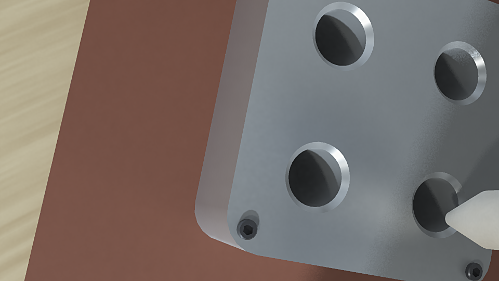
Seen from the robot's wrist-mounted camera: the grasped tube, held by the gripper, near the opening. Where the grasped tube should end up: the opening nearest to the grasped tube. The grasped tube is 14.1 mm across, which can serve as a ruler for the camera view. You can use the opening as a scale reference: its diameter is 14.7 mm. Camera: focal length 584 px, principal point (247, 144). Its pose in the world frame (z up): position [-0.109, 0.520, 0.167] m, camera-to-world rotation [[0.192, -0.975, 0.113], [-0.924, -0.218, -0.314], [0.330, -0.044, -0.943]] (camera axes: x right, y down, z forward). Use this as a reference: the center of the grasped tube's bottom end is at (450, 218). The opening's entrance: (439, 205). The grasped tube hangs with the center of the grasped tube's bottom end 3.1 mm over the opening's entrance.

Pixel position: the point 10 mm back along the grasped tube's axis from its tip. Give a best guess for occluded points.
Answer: (480, 219)
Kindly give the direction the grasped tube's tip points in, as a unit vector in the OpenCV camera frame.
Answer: [-0.44, 0.09, 0.89]
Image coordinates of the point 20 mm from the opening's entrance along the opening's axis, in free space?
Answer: (494, 209)
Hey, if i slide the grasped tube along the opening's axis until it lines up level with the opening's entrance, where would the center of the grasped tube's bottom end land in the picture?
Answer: (442, 217)
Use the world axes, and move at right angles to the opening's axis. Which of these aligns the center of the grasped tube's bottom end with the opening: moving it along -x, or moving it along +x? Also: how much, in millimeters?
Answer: 3.2 mm +x
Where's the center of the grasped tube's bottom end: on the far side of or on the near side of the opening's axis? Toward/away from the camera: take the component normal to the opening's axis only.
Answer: far side
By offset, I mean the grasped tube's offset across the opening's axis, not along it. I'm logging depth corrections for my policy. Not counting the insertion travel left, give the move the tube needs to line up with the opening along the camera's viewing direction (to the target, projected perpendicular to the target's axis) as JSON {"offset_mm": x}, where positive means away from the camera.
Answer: {"offset_mm": -1.2}
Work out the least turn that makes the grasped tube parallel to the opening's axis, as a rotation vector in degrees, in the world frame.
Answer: [-6, -4, 0]
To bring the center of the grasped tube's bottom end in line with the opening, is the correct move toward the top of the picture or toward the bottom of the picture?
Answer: up
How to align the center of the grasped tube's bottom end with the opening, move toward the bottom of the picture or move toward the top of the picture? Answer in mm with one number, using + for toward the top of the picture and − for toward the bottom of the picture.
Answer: +3.3
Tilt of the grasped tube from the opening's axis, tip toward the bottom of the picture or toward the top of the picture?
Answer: down
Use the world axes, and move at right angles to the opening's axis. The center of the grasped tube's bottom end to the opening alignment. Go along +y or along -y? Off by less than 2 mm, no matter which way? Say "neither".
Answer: neither
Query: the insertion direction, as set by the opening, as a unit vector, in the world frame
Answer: [0.00, 0.00, -1.00]
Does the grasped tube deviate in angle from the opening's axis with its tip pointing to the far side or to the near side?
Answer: near side
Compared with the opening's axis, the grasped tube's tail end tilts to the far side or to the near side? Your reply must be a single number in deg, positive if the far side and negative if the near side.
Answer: +6.6
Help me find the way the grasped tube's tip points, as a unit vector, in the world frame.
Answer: [-0.08, 0.11, -0.99]
